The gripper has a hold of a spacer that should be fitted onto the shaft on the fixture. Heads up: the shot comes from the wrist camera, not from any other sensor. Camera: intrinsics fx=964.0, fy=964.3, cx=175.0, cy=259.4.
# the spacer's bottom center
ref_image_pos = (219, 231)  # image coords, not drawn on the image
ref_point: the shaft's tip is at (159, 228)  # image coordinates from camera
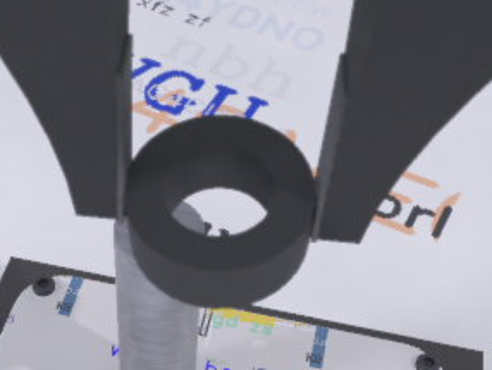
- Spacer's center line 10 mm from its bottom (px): (219, 196)
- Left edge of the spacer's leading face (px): (129, 229)
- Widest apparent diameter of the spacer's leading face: 180 px
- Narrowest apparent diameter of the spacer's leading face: 150 px
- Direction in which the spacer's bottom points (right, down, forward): [0.04, 0.52, 0.85]
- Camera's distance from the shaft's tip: 17.1 cm
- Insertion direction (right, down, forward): [-0.02, 0.64, 0.77]
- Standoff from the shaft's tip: 7.8 mm
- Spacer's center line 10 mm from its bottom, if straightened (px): (222, 189)
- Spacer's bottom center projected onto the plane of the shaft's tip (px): (216, 260)

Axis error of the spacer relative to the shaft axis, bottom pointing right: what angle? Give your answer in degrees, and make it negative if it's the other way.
3

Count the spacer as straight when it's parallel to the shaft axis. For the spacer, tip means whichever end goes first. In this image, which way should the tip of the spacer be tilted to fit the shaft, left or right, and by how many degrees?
Left, 3 degrees

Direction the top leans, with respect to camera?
Toward the camera.

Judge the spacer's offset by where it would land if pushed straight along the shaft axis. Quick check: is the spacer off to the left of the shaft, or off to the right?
It's off to the right.

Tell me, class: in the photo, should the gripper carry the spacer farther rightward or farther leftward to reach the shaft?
It should carry it farther leftward.

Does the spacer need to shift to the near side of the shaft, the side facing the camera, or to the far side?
far
